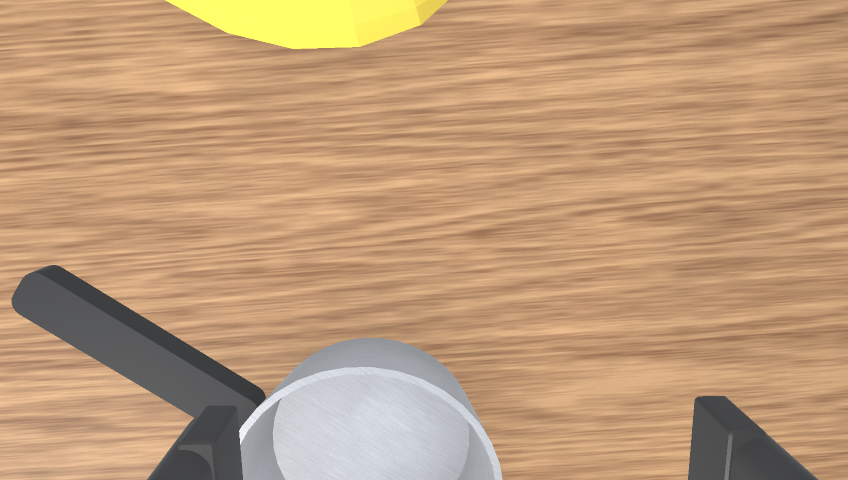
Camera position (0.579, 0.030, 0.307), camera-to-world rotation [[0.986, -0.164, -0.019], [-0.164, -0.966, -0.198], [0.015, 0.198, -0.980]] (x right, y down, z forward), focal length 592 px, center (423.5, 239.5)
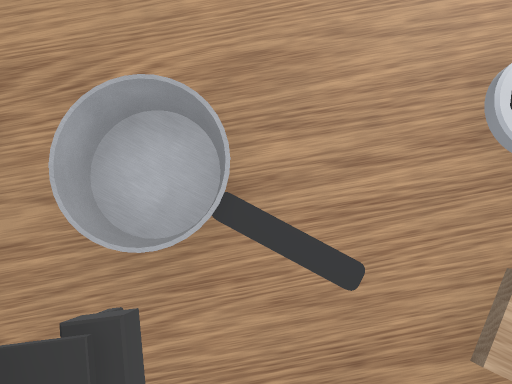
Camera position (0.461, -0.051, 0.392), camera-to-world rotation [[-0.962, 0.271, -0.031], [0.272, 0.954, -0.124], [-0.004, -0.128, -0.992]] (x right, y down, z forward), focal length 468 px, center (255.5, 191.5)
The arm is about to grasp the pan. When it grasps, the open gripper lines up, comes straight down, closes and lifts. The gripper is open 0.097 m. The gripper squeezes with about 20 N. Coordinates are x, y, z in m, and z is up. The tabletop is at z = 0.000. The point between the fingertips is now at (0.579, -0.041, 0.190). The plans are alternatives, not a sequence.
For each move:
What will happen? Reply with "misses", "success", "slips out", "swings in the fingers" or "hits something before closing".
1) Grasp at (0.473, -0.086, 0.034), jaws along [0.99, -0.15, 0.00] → swings in the fingers
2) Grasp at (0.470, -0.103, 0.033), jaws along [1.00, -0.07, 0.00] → swings in the fingers
